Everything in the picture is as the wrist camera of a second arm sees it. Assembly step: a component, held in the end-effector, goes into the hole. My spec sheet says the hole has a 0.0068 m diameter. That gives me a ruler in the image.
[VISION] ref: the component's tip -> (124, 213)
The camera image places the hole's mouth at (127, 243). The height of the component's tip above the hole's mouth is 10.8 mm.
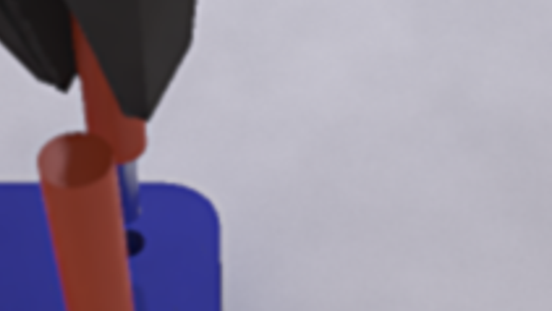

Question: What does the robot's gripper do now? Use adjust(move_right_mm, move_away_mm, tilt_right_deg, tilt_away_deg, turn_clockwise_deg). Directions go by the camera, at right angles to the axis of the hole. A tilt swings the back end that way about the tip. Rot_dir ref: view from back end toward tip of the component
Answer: adjust(-0.1, 2.0, -1, -2, 0)

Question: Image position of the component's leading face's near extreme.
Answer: (125, 225)

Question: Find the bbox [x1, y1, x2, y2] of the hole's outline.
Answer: [109, 229, 145, 256]

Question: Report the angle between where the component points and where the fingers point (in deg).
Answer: 21°

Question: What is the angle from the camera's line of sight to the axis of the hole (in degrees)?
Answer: 40°

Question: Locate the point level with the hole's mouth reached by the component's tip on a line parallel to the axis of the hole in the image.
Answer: (128, 250)
